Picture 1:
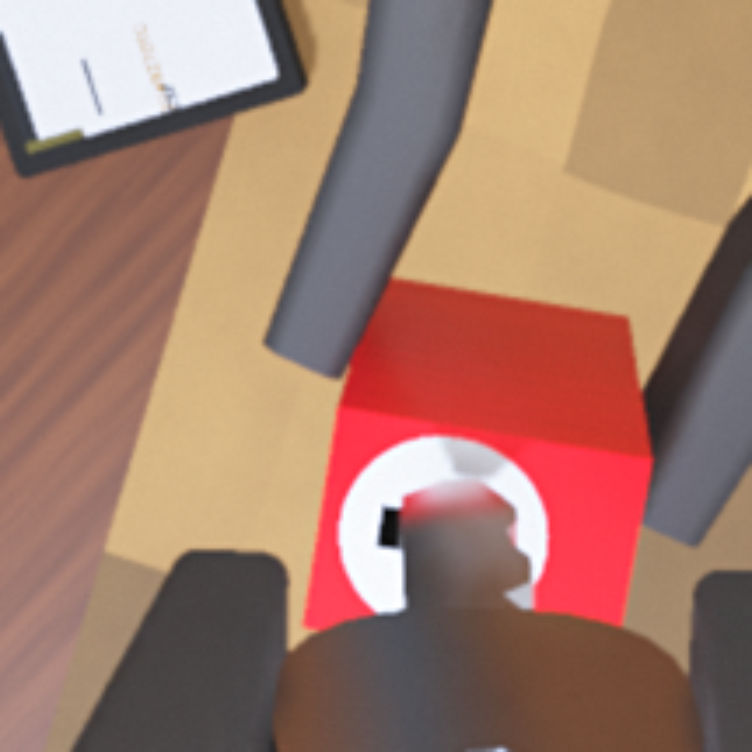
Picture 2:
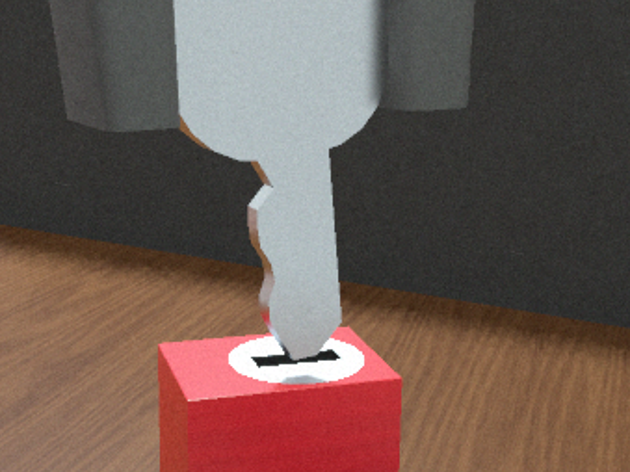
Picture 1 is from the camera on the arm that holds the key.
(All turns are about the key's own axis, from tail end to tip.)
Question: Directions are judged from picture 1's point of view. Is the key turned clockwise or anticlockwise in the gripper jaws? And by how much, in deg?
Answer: 0 degrees
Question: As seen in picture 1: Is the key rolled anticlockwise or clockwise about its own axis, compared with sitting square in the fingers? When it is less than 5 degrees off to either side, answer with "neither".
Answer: neither
